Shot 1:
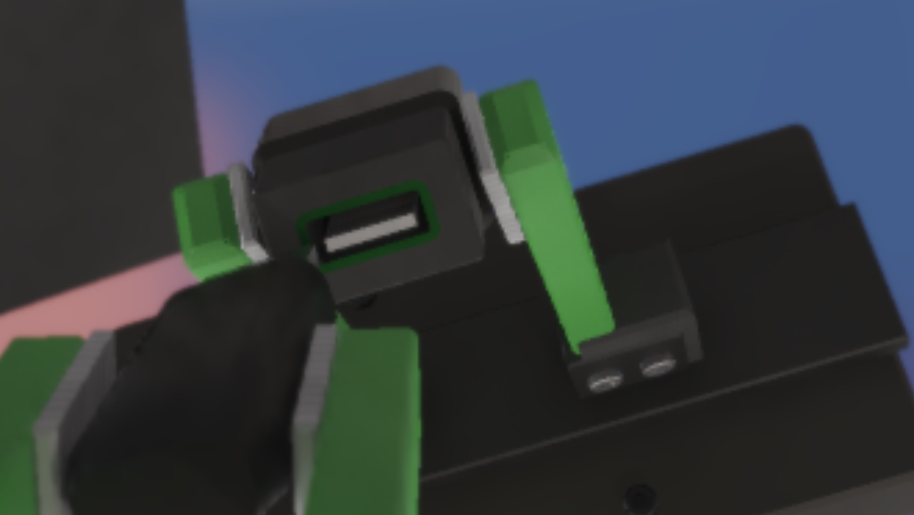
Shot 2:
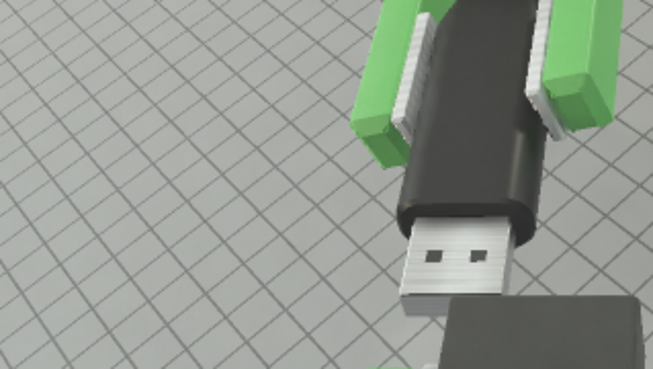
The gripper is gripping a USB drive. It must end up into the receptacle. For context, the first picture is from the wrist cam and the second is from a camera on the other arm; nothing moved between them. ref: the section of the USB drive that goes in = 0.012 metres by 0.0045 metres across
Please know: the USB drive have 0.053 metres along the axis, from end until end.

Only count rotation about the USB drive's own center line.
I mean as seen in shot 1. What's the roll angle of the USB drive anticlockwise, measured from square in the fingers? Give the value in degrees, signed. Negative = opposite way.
17
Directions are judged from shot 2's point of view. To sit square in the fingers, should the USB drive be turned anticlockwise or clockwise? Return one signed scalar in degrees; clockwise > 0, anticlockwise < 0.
-17
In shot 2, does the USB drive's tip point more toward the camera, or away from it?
toward
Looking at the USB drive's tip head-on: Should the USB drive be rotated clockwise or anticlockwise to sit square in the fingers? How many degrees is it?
anticlockwise, 17°
